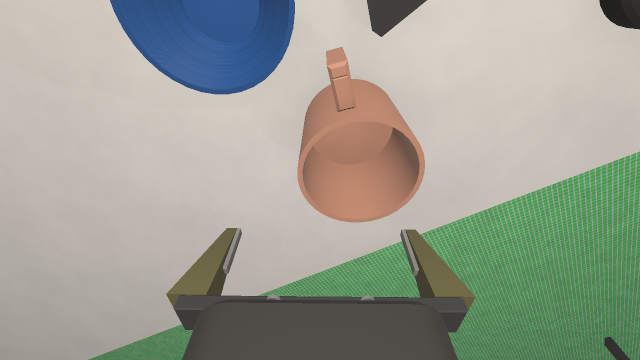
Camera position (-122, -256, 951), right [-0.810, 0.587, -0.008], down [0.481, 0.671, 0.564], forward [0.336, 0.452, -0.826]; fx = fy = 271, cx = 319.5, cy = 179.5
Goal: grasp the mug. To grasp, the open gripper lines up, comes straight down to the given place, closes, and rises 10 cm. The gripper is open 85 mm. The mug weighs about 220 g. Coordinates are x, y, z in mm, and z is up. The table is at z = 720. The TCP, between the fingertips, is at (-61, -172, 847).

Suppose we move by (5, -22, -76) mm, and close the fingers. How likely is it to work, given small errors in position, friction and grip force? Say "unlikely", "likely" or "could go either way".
likely

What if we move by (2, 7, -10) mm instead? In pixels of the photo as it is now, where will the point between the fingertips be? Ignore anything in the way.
(325, 228)

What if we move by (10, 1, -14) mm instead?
(307, 222)
